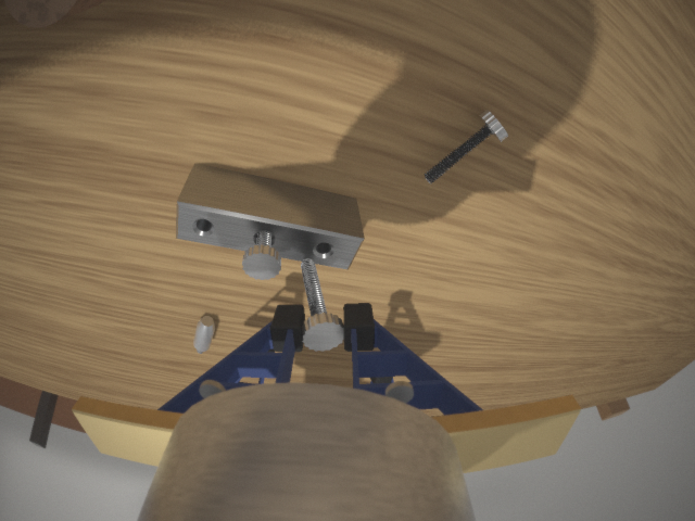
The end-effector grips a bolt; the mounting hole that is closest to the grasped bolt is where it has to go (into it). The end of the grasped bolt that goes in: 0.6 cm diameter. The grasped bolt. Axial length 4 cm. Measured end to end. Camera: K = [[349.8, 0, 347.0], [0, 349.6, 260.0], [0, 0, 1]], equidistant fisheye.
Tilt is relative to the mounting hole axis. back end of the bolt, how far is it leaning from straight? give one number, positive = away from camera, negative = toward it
-9°

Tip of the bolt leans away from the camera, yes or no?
Yes

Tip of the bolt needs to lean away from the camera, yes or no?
No

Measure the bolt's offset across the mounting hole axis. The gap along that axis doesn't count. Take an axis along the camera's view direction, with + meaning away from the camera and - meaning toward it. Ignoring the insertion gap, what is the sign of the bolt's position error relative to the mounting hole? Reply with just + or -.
+

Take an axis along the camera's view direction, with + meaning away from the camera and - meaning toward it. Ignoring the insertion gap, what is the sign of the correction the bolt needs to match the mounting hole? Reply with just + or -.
-

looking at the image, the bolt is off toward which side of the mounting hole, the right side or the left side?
the left side

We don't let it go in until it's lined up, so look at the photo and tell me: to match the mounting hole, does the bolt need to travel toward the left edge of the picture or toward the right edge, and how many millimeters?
Toward the right edge, 6.8 mm

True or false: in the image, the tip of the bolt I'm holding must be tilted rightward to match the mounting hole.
True
